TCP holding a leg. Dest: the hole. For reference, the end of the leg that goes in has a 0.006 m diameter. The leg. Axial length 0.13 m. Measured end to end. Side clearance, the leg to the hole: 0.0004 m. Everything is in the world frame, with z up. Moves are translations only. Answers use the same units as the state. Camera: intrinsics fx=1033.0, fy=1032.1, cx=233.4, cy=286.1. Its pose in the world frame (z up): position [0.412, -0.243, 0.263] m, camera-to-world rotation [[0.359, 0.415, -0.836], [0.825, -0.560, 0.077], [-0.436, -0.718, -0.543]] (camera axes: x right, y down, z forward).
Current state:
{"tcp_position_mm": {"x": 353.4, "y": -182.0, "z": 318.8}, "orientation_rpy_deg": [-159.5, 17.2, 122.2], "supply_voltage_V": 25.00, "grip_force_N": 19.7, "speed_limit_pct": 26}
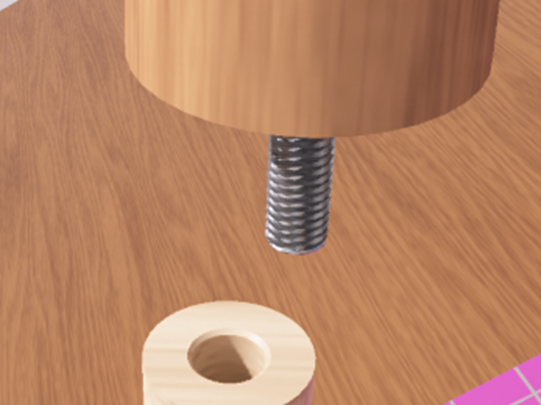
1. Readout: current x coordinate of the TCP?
353.4 mm
